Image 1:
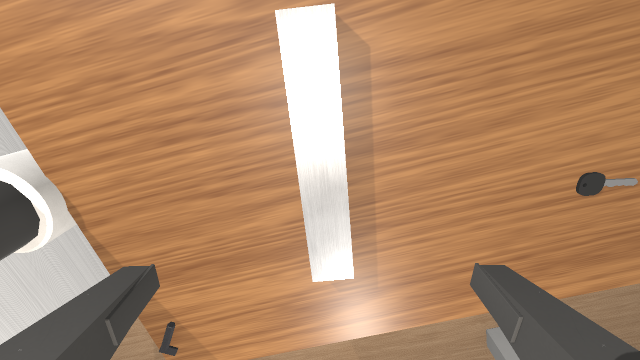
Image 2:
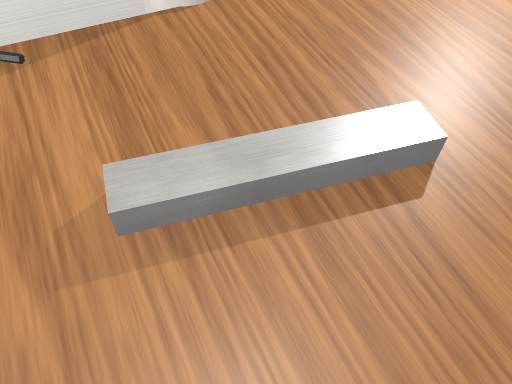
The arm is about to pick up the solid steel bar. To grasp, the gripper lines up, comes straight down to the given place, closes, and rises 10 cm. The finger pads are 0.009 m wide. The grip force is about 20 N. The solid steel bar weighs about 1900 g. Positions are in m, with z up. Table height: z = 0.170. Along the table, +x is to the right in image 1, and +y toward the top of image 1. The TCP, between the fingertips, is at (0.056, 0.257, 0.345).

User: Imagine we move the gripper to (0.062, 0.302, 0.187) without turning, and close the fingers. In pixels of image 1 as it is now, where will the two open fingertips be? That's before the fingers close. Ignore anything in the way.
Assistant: (258, 91) and (386, 92)

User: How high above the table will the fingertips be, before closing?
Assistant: 0.017 m

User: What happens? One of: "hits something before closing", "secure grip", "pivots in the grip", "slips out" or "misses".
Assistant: pivots in the grip

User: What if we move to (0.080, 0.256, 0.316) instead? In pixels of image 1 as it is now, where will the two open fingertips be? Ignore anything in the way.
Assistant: (252, 228) and (490, 228)

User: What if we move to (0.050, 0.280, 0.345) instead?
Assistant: (117, 210) and (464, 209)

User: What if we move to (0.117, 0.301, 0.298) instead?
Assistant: (342, 111) and (579, 112)
